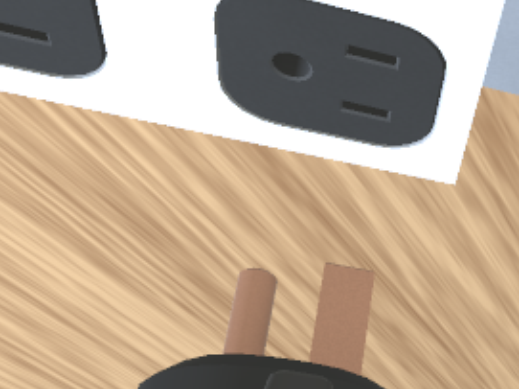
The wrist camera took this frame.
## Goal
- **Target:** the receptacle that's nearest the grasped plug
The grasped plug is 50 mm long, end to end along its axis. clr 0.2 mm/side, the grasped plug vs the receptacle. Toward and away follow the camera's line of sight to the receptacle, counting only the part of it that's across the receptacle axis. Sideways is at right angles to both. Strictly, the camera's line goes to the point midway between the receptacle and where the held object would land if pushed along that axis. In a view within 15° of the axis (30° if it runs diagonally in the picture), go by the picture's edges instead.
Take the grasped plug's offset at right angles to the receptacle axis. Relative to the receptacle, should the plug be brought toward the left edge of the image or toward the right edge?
It should be brought toward the left edge.
